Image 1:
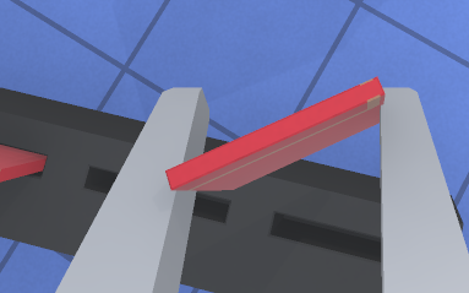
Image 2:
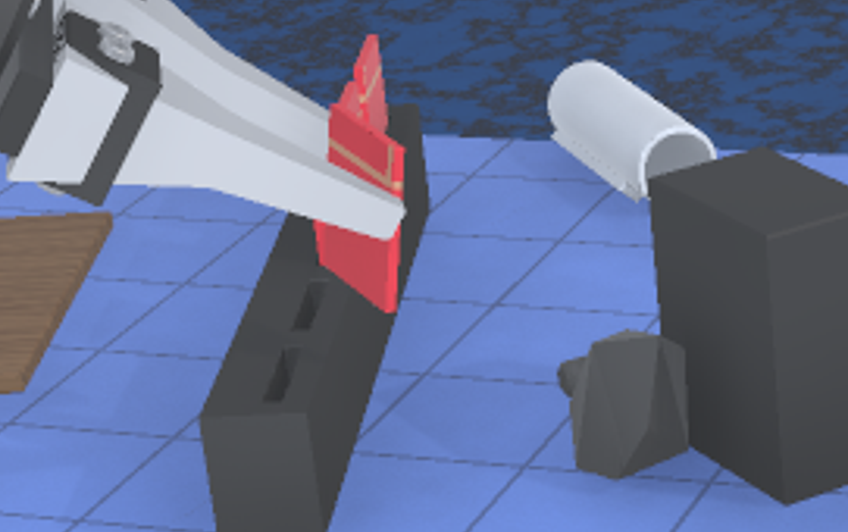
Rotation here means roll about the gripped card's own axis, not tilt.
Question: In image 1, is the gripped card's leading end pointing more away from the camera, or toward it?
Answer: away
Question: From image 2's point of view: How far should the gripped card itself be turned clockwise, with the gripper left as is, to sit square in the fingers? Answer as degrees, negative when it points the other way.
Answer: +24
